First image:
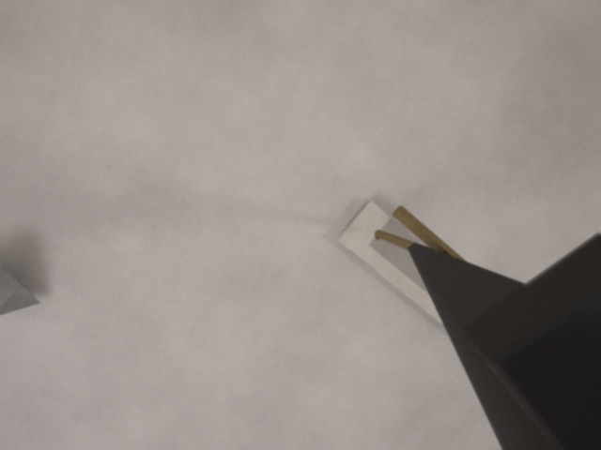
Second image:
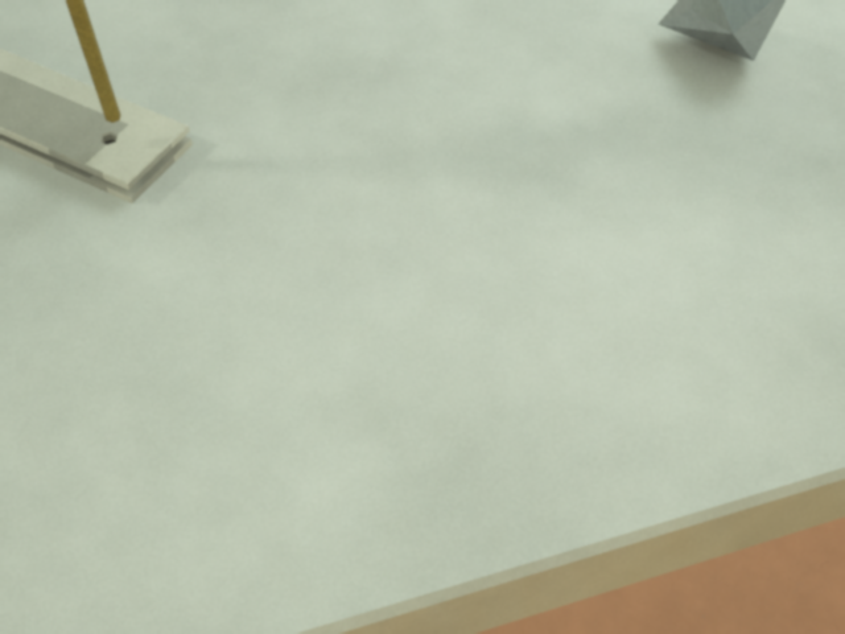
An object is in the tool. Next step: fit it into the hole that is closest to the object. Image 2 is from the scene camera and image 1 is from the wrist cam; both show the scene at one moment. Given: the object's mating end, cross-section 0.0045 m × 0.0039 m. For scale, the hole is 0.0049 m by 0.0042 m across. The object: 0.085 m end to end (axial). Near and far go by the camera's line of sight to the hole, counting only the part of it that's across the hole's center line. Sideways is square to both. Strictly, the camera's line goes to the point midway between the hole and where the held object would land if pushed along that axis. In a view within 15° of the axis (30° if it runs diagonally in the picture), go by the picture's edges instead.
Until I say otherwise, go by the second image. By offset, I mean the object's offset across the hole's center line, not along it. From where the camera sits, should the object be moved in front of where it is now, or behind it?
behind
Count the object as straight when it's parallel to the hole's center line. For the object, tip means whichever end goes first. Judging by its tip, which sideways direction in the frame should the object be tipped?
Left
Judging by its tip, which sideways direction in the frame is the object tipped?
Right
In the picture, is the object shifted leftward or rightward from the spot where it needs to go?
It's shifted rightward.
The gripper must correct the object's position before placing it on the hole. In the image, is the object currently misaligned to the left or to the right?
To the right
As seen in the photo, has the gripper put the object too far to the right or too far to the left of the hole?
It has put it too far to the right.
